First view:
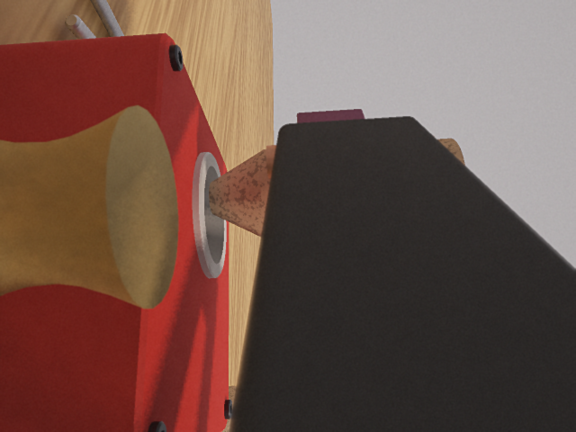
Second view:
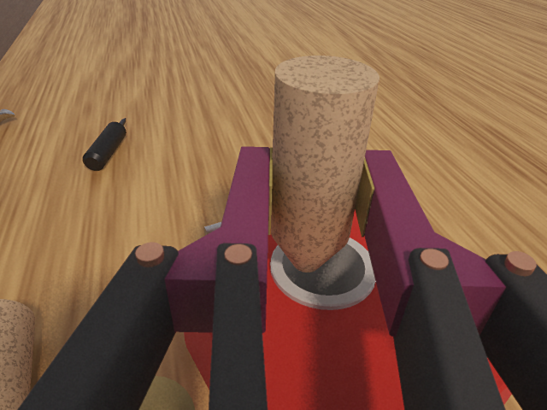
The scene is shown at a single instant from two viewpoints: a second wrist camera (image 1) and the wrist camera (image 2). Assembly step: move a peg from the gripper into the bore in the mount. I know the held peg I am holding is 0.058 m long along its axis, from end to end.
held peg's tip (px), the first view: [212, 198]
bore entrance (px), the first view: [215, 214]
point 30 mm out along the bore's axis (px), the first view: [333, 208]
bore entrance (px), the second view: [323, 263]
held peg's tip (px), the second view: [306, 262]
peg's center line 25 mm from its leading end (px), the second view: [313, 195]
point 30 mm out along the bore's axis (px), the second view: [335, 180]
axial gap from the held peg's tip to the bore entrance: 0.2 mm
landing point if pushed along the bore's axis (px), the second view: [306, 263]
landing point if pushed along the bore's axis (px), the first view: [211, 198]
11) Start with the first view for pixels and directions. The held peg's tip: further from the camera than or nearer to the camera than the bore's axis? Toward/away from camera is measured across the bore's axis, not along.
nearer
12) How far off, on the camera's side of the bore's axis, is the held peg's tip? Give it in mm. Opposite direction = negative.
3.1
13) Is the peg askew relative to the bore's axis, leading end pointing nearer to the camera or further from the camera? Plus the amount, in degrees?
1° further
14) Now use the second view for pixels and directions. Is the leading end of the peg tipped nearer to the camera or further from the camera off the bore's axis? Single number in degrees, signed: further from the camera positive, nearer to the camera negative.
1
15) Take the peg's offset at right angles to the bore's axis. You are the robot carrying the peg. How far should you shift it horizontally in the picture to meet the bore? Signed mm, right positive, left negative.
+5.1 mm
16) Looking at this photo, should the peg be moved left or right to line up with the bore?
It should be moved right.
